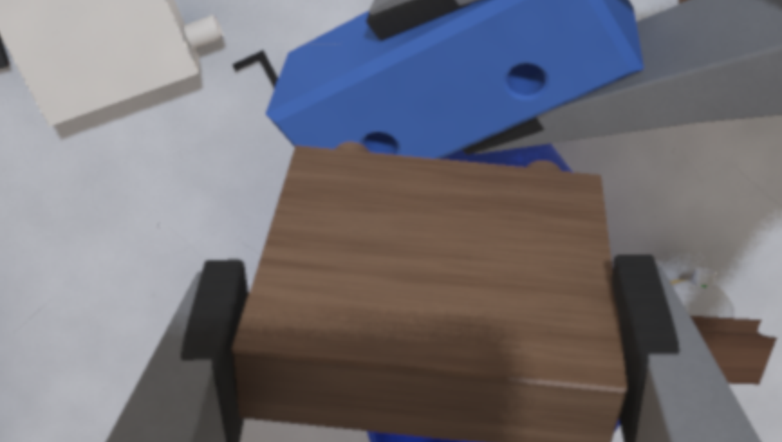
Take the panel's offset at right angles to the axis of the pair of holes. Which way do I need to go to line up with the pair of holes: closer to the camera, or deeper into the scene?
Deeper into the scene.

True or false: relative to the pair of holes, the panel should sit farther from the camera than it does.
True

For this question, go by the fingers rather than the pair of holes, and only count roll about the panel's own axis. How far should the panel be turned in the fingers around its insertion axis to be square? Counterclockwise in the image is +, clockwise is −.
4°

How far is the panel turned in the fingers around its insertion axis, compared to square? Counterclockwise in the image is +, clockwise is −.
-4°

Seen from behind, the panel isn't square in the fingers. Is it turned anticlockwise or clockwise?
clockwise

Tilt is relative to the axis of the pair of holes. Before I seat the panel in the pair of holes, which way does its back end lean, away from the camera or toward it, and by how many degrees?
Toward the camera, by 2 degrees.

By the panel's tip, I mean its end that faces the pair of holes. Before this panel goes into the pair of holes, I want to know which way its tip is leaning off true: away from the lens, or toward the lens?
Away from the lens

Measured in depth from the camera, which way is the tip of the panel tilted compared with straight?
Away from the camera

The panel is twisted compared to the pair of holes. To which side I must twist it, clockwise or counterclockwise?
Counterclockwise

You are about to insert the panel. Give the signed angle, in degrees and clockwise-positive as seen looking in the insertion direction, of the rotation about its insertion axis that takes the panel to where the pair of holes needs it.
-36°
